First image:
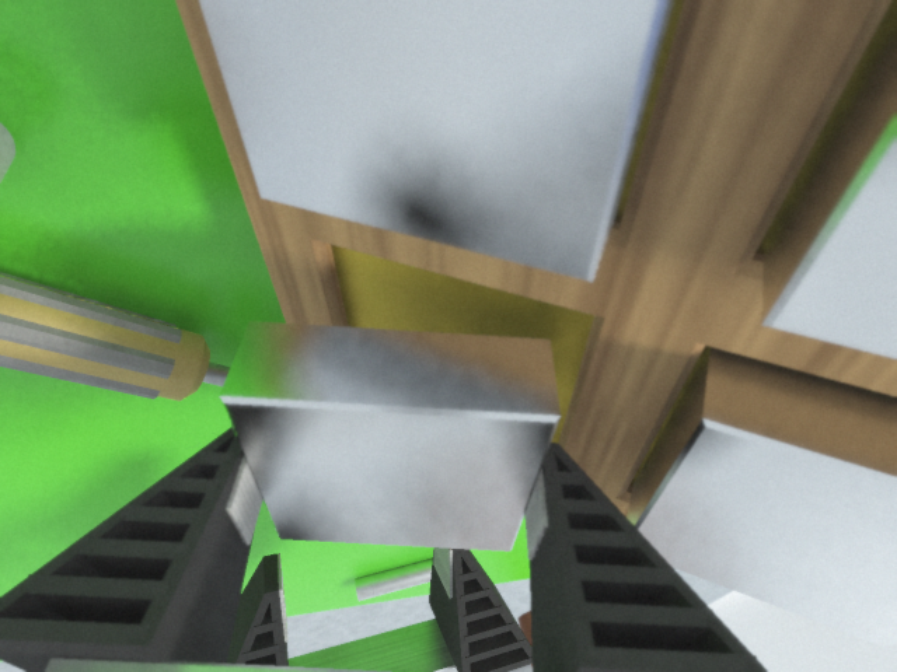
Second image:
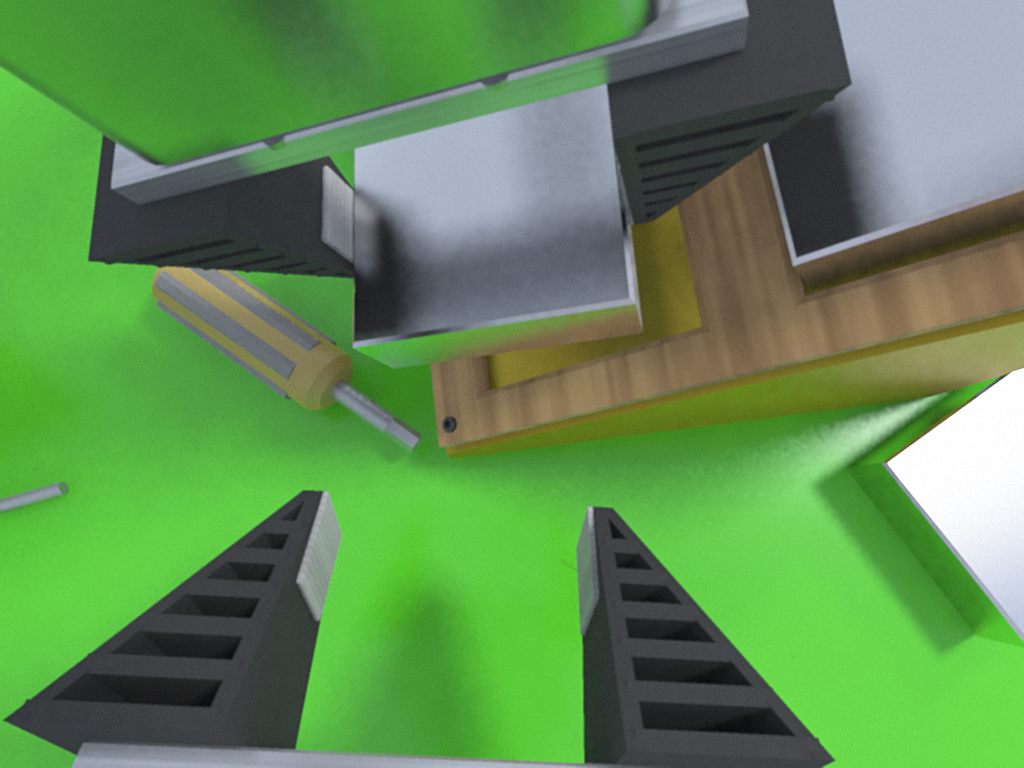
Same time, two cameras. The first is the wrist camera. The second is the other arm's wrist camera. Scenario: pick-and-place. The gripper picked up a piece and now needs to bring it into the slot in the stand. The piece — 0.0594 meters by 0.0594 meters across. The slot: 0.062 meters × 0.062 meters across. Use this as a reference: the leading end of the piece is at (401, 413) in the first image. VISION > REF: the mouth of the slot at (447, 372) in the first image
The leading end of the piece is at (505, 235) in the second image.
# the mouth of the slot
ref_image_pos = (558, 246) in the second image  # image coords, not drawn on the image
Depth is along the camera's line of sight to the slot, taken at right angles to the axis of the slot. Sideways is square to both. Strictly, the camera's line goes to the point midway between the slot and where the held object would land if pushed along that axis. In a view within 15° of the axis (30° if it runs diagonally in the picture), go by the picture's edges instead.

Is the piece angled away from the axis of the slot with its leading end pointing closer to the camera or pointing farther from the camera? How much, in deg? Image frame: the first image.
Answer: 8° farther
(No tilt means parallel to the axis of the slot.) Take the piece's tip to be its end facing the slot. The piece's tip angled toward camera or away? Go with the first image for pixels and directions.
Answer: away
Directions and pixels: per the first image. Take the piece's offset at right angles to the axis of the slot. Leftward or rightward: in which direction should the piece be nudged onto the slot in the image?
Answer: Rightward
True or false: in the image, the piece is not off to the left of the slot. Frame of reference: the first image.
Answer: False
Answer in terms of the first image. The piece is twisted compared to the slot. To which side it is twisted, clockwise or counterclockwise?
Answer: Clockwise
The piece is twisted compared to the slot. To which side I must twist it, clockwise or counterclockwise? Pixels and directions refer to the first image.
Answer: Counterclockwise
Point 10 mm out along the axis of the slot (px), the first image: (432, 402)
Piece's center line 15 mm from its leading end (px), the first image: (395, 470)
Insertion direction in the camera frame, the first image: [0.38, -0.69, 0.61]
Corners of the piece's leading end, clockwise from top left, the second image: (395, 156), (613, 102), (638, 330), (398, 365)
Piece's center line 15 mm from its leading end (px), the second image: (484, 203)
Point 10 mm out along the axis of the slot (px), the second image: (536, 234)
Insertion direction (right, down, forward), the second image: [0.59, 0.10, 0.80]
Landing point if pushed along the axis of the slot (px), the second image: (541, 254)
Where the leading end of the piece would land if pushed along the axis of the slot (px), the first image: (428, 365)
